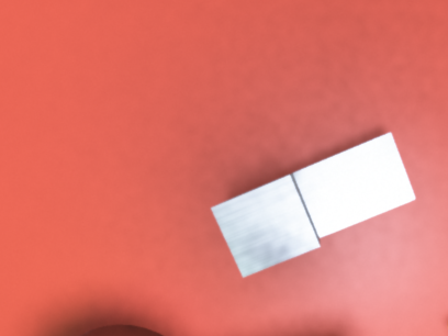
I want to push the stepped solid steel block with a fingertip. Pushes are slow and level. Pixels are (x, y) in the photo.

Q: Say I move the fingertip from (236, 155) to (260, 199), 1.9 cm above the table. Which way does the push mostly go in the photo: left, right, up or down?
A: down

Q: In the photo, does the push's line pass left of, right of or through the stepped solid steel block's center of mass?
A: Left of it

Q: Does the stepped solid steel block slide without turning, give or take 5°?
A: No.
